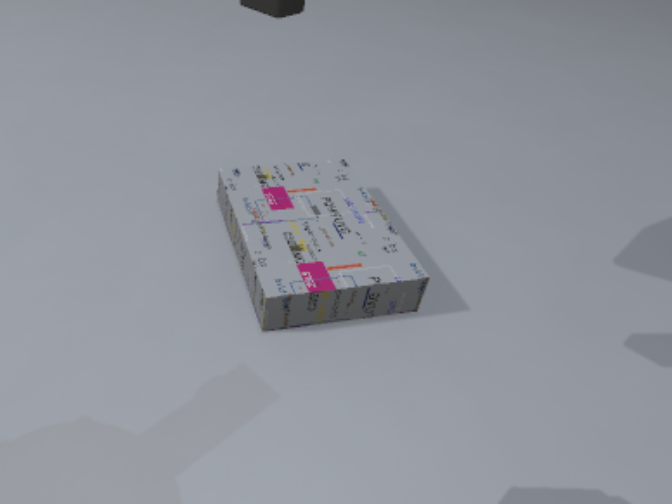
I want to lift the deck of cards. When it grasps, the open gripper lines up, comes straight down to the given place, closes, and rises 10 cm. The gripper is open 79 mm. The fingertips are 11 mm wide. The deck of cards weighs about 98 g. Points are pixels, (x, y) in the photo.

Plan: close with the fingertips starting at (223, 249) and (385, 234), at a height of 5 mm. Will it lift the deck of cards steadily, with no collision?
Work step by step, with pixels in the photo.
Way in: clear.
The fingers overlap it by 14 mm from their tips.
Width at the pads: 67 mm
Once gripped, the pads press on it head-on.
Weight: about 98 g
Center of mass: (308, 233), 2 mm horizontally from the middle of where it's gripped
The pads can hold that.
Answer: Yes.
